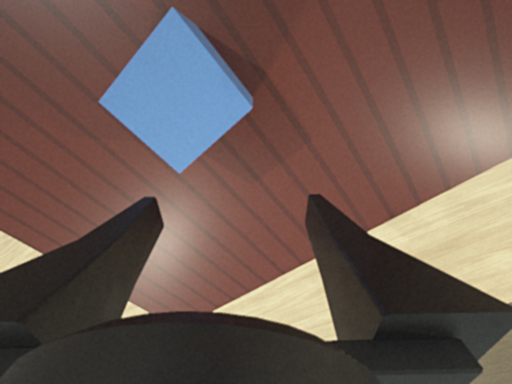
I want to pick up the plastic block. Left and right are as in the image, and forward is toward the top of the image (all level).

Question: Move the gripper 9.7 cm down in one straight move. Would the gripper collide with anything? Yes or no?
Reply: Yes

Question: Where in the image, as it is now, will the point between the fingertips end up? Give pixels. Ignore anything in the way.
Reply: (242, 145)
